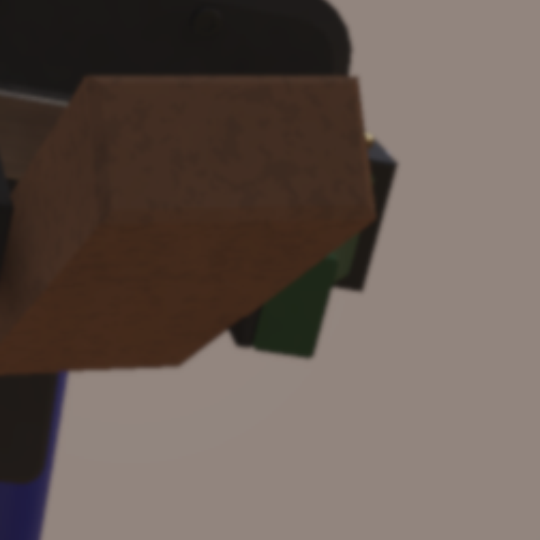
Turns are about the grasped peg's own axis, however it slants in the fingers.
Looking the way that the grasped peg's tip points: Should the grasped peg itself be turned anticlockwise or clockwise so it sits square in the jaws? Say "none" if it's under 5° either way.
Anticlockwise
